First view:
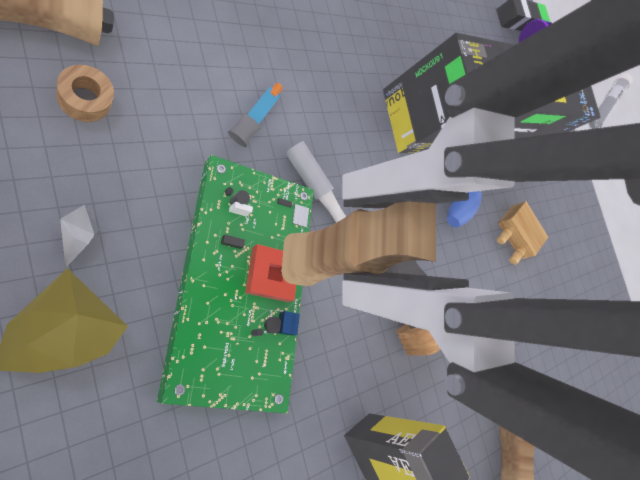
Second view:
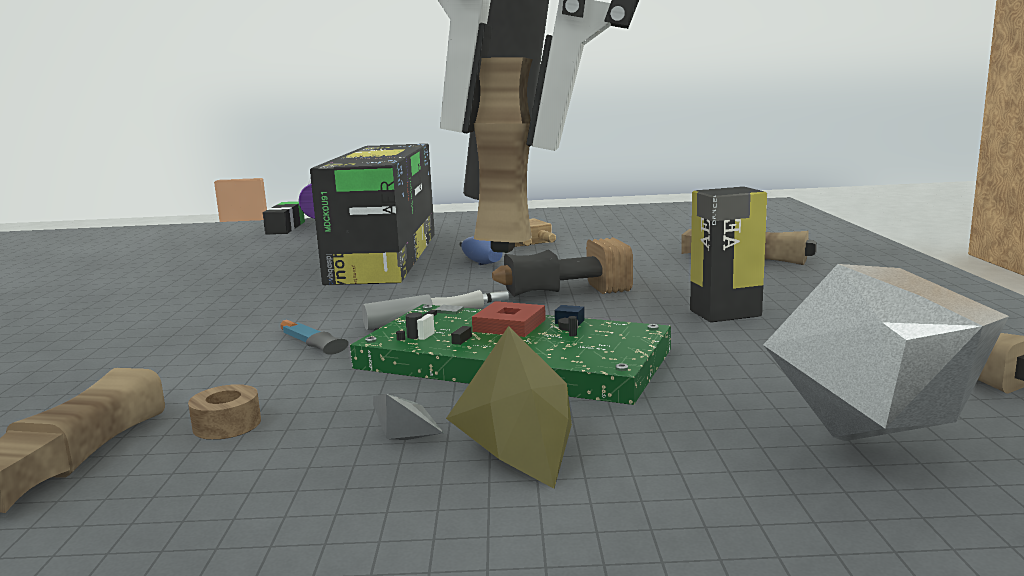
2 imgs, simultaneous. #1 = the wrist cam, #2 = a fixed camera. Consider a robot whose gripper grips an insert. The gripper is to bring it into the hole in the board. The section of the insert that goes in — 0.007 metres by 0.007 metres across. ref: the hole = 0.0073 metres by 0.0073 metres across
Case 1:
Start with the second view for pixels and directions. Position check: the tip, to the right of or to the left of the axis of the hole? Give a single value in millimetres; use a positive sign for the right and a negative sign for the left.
-1
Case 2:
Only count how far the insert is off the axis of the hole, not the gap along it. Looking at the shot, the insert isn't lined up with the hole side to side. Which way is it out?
Left
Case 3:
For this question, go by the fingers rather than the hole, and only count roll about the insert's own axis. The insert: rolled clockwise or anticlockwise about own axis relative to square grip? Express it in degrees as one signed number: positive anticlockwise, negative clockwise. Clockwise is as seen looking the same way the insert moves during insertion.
-11
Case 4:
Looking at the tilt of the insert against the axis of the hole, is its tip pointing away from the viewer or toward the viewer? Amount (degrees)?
toward, 3 deg
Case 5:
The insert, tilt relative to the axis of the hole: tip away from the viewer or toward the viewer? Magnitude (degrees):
toward, 3 deg
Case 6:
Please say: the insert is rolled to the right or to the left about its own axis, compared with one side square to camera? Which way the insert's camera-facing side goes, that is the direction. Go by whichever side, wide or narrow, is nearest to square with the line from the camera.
left
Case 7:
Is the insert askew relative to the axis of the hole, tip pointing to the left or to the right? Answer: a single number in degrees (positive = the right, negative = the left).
-3
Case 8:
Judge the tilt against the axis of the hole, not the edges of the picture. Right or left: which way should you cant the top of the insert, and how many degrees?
Left, 3 degrees
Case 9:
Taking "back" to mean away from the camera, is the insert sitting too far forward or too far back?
too far forward
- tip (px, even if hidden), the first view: (294, 261)
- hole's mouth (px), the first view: (276, 272)
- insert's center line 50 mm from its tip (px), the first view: (378, 239)
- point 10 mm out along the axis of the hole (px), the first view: (286, 268)
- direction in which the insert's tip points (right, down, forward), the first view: [-0.56, 0.17, 0.81]
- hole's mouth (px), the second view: (509, 310)
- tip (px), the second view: (502, 251)
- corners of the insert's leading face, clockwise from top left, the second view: (493, 251), (498, 249), (512, 250), (507, 252)
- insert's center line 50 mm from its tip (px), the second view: (503, 111)
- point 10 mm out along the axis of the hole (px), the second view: (507, 285)
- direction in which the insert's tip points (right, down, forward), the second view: [-0.01, 0.98, 0.21]
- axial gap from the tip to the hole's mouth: 24 mm
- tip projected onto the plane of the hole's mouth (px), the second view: (505, 313)
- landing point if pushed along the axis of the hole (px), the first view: (268, 271)
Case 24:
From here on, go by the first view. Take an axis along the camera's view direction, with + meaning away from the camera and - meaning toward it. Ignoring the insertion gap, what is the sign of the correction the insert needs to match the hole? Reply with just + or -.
+
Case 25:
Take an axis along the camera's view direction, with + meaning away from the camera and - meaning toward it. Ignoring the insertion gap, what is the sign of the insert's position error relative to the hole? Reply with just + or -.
-
